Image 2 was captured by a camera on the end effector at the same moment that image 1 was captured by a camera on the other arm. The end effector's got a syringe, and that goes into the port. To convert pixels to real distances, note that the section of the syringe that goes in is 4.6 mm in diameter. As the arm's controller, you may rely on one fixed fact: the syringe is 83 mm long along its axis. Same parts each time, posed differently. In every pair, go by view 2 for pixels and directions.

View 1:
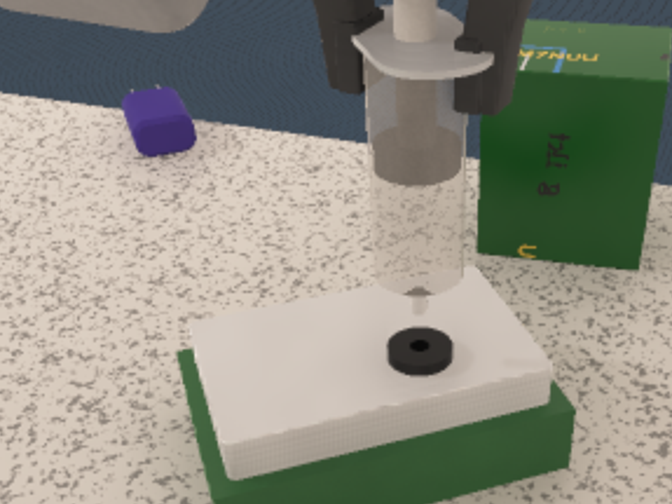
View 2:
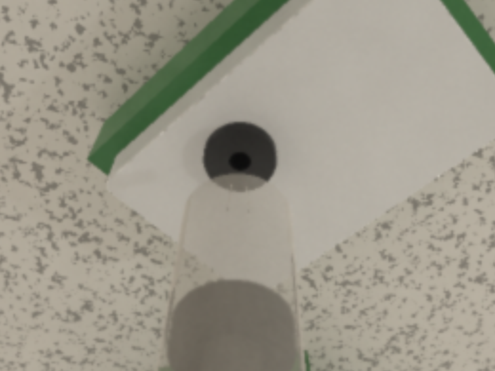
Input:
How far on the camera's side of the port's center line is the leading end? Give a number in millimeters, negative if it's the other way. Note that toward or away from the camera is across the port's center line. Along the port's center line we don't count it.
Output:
0

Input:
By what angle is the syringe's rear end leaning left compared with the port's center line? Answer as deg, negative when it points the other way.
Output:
0

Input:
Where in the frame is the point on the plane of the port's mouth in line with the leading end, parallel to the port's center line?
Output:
(240, 161)

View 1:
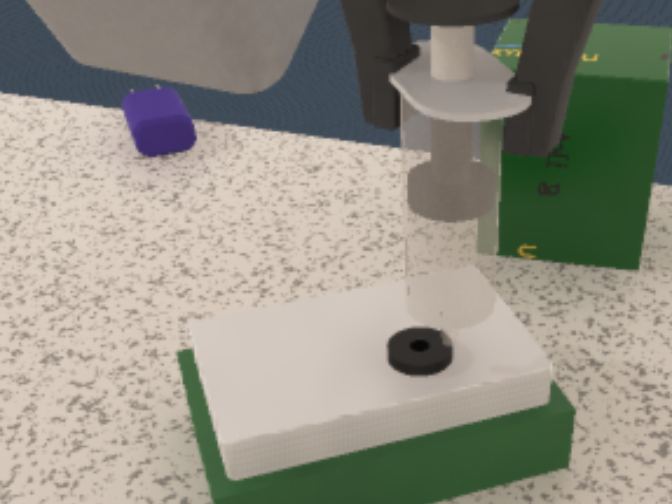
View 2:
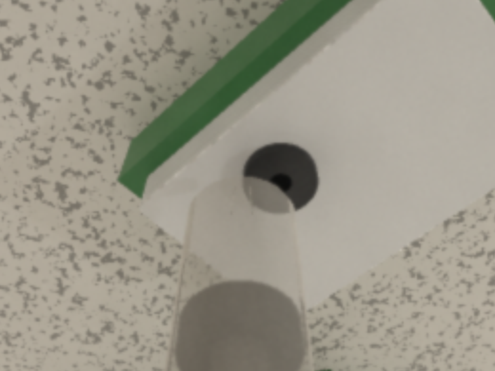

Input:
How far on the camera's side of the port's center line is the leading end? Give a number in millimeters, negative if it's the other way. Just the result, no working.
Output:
1

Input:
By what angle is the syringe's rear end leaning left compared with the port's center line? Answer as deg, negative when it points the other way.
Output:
0

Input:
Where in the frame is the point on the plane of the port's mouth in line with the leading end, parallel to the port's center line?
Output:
(242, 179)

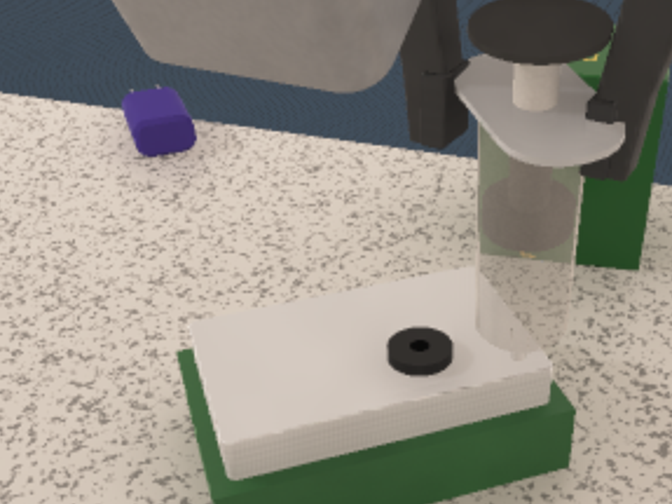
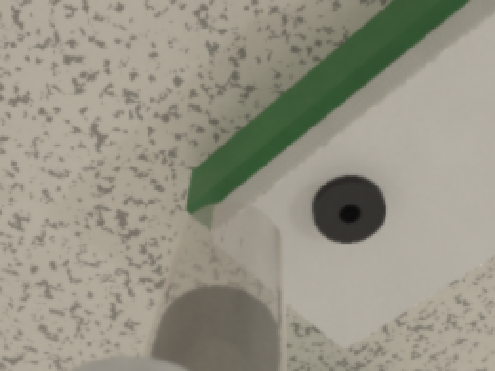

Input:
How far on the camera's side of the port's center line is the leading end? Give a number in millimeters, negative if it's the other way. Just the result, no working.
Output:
4

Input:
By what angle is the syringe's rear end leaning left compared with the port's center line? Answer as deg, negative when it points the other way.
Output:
1

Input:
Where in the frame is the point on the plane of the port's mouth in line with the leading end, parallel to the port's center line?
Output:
(234, 210)

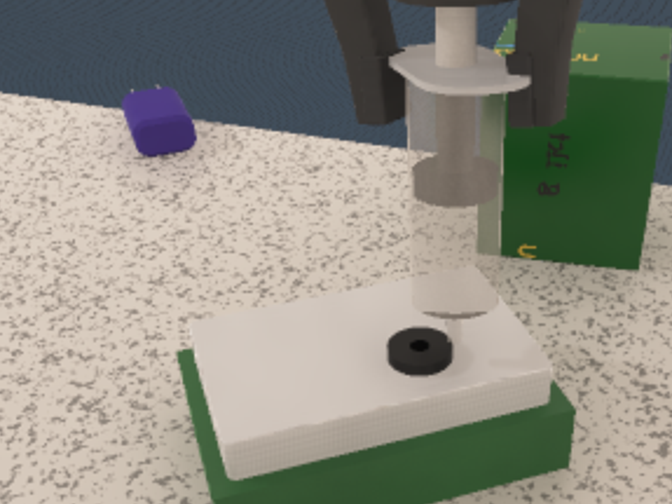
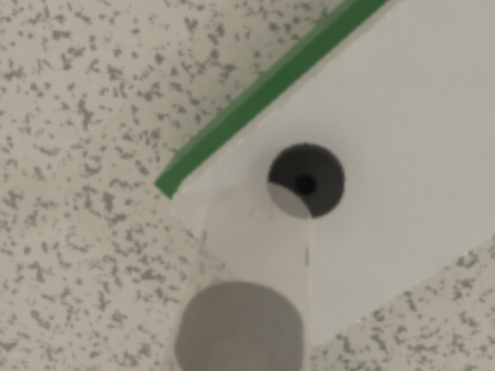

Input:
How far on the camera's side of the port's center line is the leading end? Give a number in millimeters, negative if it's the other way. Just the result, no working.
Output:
-4

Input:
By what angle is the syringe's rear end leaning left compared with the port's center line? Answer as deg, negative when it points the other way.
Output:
-4

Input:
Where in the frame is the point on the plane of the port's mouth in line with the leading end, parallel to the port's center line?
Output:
(265, 190)

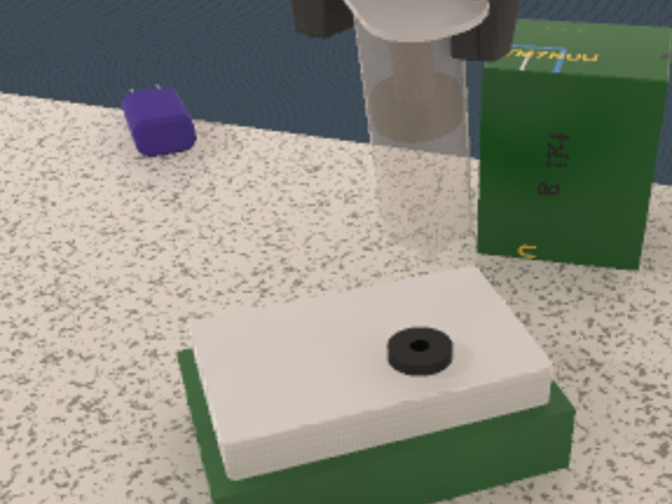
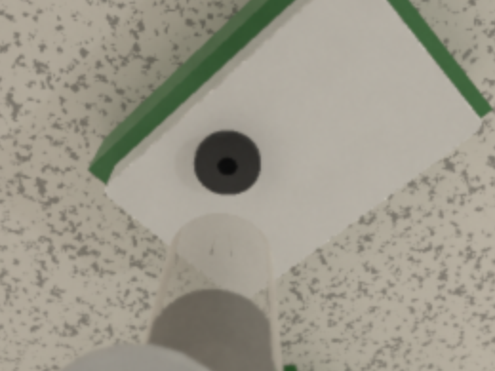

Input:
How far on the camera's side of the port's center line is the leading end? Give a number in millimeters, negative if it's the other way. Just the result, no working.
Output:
-6

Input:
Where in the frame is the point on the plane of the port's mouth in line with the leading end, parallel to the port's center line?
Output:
(226, 188)

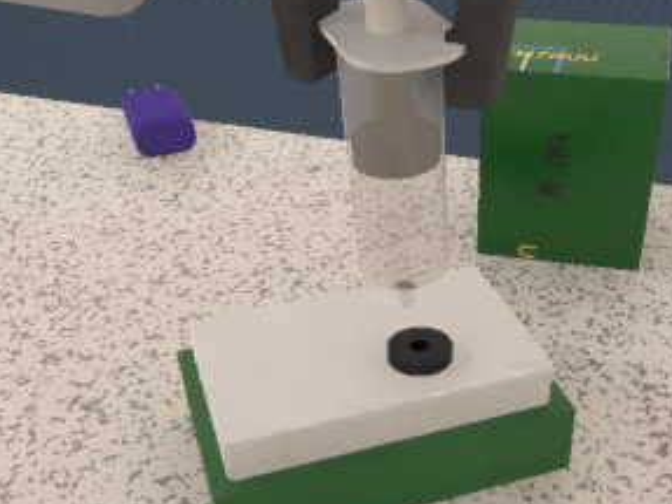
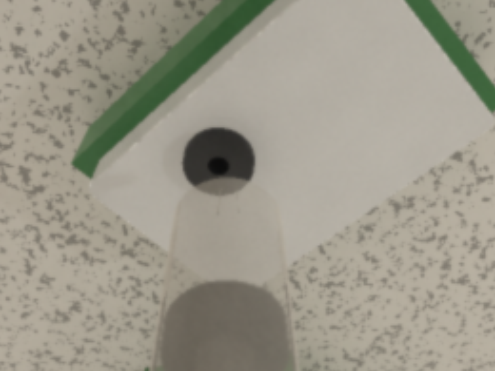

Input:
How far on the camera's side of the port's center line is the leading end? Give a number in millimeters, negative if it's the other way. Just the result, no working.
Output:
2

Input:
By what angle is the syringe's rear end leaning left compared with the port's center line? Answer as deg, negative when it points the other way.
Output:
-1

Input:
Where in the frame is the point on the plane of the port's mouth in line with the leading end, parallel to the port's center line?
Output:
(230, 161)
